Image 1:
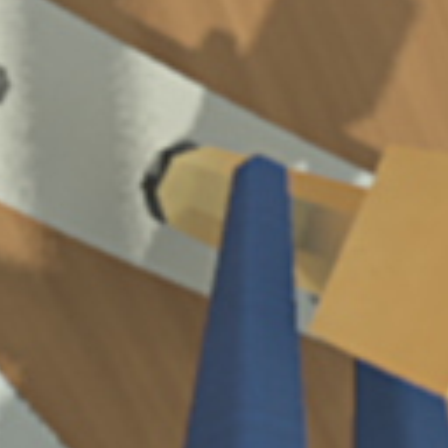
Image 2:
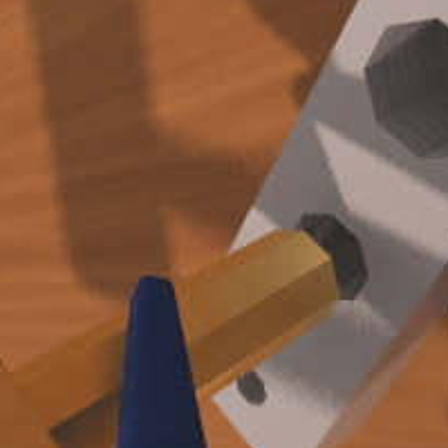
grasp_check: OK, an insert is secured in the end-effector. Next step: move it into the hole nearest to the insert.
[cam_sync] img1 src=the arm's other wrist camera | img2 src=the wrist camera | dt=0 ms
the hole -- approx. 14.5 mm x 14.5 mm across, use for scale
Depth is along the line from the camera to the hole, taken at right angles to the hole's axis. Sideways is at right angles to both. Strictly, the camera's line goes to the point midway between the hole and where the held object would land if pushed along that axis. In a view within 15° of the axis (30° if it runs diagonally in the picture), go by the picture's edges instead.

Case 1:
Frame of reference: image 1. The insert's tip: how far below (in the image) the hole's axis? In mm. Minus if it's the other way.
0
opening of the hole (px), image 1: (184, 186)
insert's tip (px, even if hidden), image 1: (201, 192)
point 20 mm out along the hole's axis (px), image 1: (238, 206)
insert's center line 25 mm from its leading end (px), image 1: (276, 220)
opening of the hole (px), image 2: (328, 256)
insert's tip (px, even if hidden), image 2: (302, 272)
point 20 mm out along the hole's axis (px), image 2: (250, 303)
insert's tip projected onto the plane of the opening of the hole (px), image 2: (327, 256)
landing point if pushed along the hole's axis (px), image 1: (183, 185)
